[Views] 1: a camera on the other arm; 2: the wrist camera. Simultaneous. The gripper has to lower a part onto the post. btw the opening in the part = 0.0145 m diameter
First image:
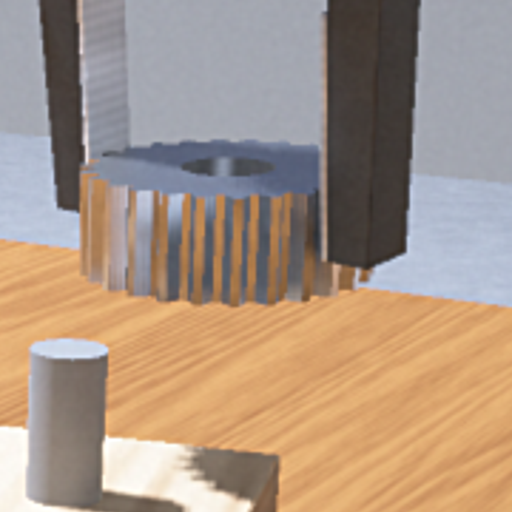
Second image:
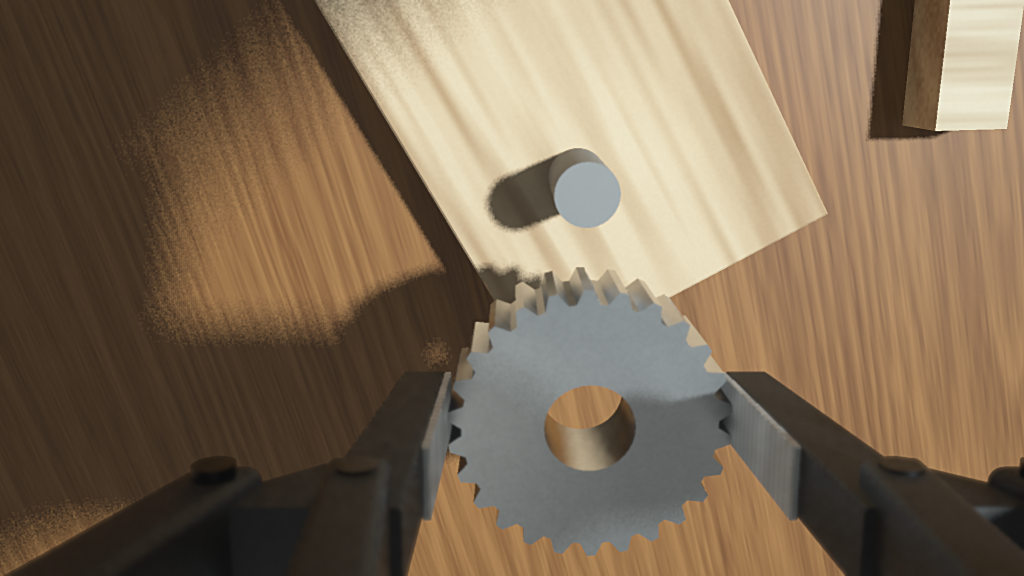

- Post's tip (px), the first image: [69, 348]
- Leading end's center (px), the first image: [224, 269]
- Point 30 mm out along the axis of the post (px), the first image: [76, 148]
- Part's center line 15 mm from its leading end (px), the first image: [227, 174]
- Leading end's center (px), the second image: [581, 391]
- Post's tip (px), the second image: [587, 195]
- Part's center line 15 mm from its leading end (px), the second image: [589, 425]
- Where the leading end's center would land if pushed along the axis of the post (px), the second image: [578, 375]
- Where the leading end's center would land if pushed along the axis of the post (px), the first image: [221, 313]
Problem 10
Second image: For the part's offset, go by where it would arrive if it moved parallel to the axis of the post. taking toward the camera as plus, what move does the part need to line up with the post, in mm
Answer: +31.8 mm
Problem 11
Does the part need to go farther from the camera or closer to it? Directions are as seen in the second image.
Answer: Closer to the camera, by 31.8 mm.
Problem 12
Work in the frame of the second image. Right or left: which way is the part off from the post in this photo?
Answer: It's off to the left.
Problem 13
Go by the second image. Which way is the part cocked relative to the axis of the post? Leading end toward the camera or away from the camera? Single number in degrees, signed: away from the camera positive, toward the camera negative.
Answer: 2
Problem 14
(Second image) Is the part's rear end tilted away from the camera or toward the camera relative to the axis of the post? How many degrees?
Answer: Toward, 2°
